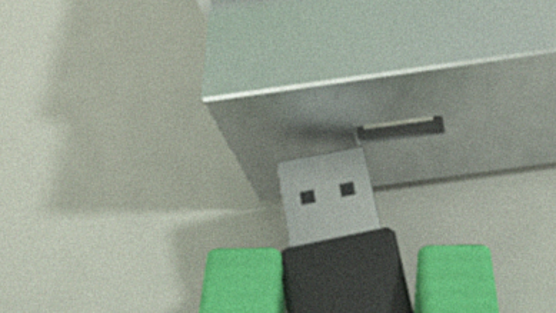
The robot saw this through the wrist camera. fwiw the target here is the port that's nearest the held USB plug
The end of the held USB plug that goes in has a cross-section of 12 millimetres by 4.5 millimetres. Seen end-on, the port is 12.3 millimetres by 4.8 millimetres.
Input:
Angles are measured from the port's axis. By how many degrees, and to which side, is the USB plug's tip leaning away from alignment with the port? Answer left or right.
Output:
9 degrees, left
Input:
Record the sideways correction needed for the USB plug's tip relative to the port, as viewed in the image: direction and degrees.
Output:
Right, 9°
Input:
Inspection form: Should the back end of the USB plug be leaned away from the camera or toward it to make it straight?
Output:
The back end should be leaned 7° toward the camera.
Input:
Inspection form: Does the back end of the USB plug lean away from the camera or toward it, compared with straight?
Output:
The back end leans 7° away from the camera.
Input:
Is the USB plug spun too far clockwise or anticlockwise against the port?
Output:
clockwise
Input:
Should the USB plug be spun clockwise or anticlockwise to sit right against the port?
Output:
anticlockwise
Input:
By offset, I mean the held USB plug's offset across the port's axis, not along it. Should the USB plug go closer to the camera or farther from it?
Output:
Closer
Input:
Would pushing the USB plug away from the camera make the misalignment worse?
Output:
Yes
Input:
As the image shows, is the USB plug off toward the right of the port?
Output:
No
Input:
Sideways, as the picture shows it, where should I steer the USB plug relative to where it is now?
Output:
Further right
